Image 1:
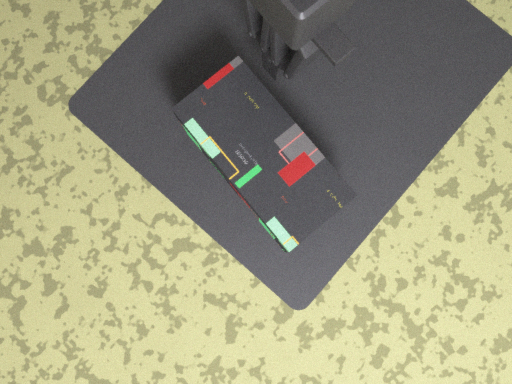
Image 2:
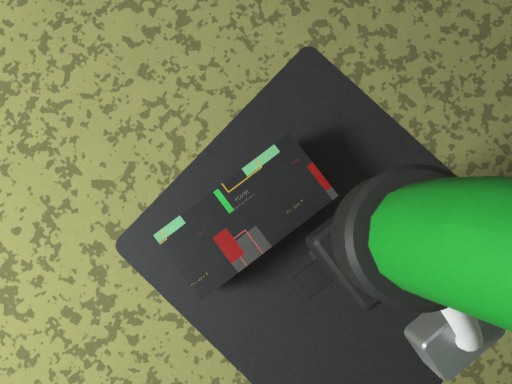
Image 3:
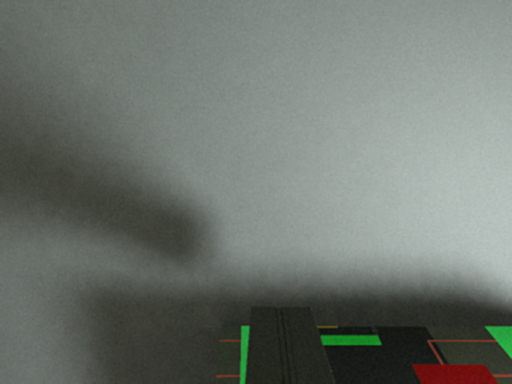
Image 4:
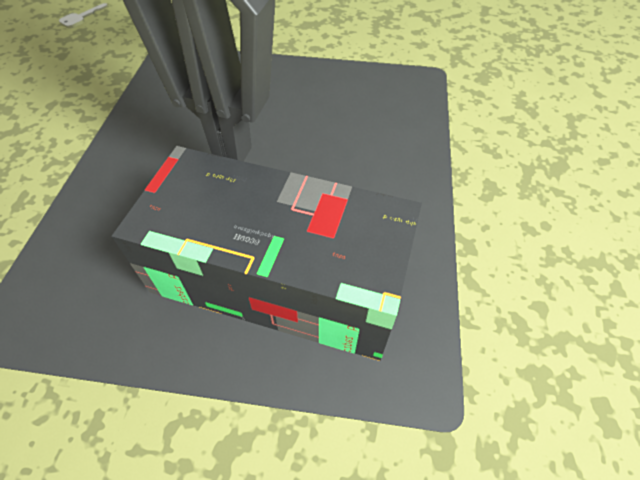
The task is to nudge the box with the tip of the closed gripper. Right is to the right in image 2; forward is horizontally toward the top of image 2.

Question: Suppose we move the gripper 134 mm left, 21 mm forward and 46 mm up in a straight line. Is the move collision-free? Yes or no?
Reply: No
